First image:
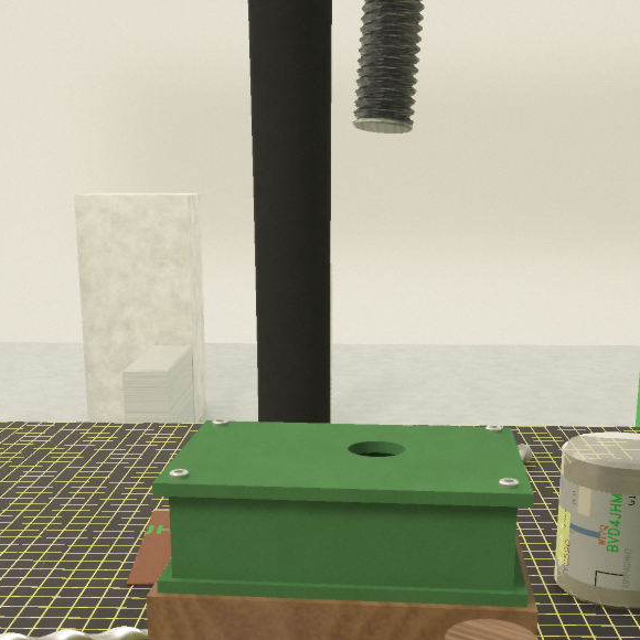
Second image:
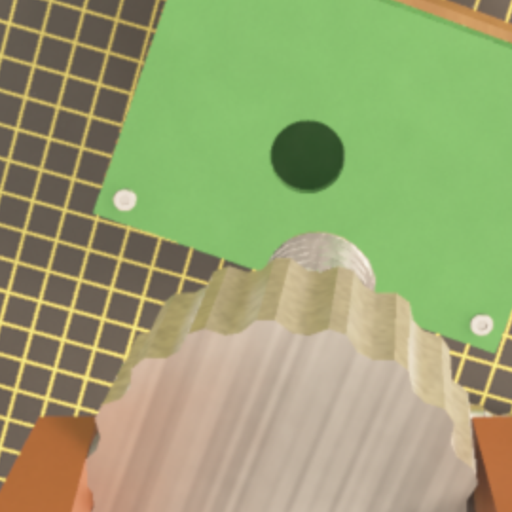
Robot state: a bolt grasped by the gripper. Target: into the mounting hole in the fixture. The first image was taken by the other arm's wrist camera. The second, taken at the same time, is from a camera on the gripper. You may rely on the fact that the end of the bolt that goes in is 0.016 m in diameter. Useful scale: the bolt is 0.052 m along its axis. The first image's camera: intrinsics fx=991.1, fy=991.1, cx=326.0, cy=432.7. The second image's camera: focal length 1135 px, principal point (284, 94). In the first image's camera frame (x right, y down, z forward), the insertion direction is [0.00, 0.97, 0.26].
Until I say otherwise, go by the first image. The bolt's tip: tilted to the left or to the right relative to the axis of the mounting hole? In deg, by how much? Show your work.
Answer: Tip at (382, 128)
30 mm back along its center line: (393, 5)
If it were straight, that would be at (384, 2)
The difference has a component of 9.0 px to the right
At about 4.0 px/mm, that's 9.0 / 4.0 = 2.2 mm
Its rear end leans asin(2.2 / 30) = 4° that way, so its tip points to the left
Answer: Left, 4 degrees
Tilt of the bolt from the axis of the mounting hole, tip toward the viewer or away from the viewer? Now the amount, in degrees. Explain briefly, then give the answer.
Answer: If it were straight, the bolt would be seen about 92° from end-on
It's seen about 99° from end-on
Its rear end leans 99 - 92 = 7° away from the viewer, so its tip points toward the viewer
Answer: Toward, 7 degrees
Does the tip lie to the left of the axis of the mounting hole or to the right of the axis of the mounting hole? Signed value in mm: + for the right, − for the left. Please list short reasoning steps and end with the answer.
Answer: Tip at (382, 128), mounting hole at (376, 448)
Gap along the axis ≈ 85.5 mm
Pushed straight in, it lands at (378, 449)
Its miss has a component of 1.5 px to the right
Scale that way ≈ 3.59 px/mm
Offset = 1.5 / 3.59 = 0.4 mm
Answer: 0.4
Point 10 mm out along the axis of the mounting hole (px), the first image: (377, 414)
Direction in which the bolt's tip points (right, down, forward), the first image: [-0.08, 0.99, 0.14]
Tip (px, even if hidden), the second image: (318, 282)
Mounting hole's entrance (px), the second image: (307, 157)
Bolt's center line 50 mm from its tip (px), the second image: (278, 491)
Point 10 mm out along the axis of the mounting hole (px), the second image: (308, 167)
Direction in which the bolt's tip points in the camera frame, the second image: [0.11, -0.25, 0.96]
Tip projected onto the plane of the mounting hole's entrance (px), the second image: (306, 152)
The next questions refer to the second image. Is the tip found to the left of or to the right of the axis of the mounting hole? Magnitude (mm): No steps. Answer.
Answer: Left, 0.1 mm
